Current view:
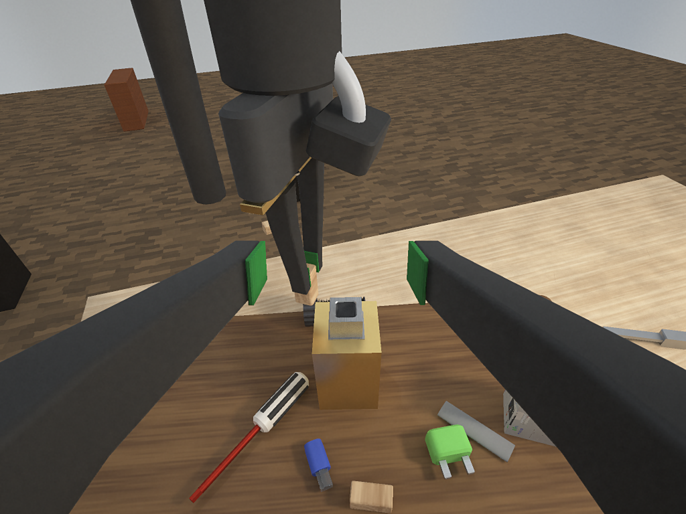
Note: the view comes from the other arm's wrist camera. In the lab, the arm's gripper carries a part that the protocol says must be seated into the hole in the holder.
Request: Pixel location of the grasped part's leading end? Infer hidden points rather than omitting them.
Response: (307, 297)
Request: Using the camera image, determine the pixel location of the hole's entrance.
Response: (345, 308)
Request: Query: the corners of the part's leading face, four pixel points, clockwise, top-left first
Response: (302, 290), (318, 293), (312, 305), (295, 302)
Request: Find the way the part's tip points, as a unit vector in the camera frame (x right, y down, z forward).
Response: [0.03, 0.76, 0.65]
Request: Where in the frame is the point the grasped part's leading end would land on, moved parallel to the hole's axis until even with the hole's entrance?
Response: (307, 298)
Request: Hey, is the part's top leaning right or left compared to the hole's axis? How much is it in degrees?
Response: 0°
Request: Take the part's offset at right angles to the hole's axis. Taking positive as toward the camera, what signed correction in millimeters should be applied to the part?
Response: +17.0 mm
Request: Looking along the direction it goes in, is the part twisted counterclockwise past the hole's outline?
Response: No.
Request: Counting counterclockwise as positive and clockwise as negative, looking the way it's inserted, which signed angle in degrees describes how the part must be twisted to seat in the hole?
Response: 18°
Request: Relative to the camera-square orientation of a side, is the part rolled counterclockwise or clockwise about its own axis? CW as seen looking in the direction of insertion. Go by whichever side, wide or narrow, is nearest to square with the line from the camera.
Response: Clockwise
